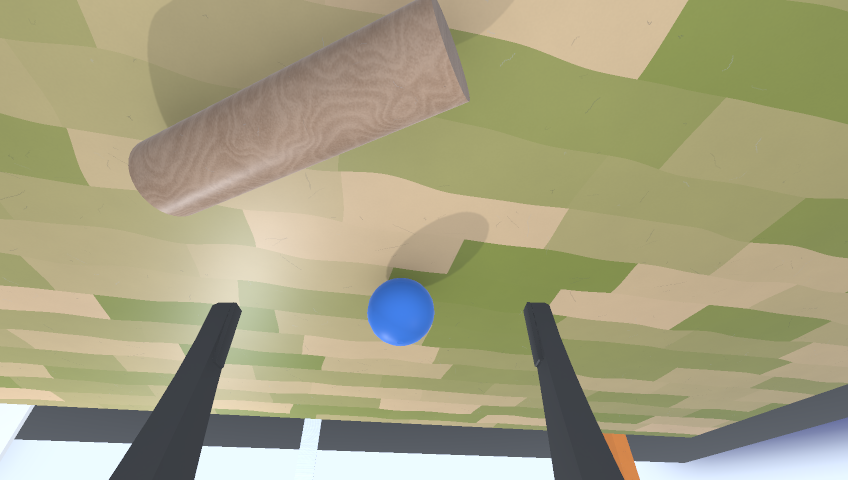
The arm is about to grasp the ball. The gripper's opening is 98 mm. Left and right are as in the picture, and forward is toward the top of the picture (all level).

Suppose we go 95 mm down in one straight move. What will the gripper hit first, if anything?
The table
